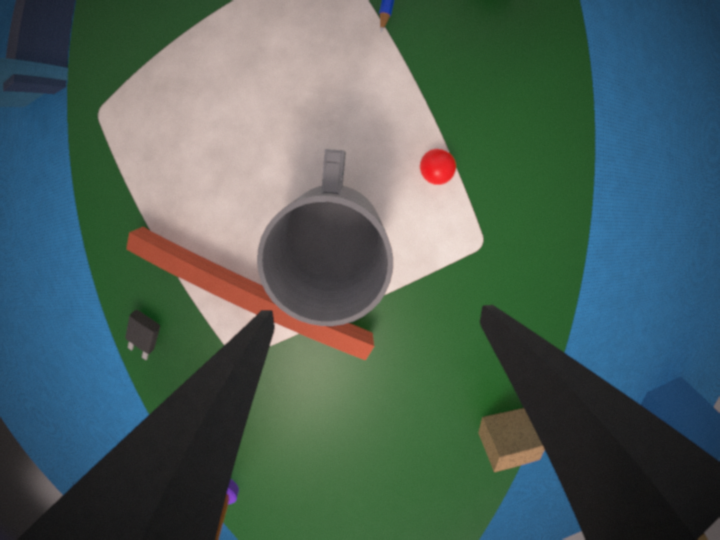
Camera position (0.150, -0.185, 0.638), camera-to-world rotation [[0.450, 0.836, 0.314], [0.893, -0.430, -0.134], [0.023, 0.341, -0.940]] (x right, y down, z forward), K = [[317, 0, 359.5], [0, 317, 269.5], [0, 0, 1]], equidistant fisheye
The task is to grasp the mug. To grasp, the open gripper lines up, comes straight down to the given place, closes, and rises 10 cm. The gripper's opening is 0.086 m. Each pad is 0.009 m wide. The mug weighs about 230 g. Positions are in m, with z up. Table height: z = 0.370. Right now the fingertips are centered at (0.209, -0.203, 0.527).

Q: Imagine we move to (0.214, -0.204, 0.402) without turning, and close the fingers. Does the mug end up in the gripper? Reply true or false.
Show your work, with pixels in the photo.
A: Open fingertips: (312, 246) and (422, 245)
Their height above the table: 0.032 m
Way in: clear.
The fingers overlap it by 0.052 m from their tips.
Width at the pads: 0.005 m
Once gripped, the pads press on it about 10° from head-on.
Weight: about 230 g
Center of mass: (330, 236), 0.041 m horizontally from the middle of where it's gripped
The pads can hold that.
Answer: true

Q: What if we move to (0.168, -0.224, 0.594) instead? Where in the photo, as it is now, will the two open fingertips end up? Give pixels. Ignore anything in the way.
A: (68, 340) and (445, 358)

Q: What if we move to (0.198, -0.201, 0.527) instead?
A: (263, 294) and (477, 290)
